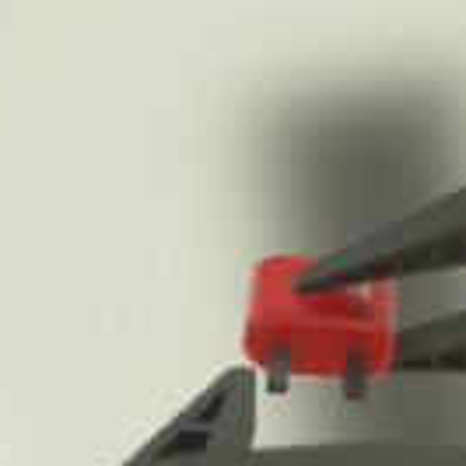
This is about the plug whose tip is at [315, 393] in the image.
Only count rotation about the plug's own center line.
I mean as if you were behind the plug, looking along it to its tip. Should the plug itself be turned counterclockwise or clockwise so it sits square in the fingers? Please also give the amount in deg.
24° clockwise

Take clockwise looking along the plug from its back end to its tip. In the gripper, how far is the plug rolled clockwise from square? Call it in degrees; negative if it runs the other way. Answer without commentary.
-24
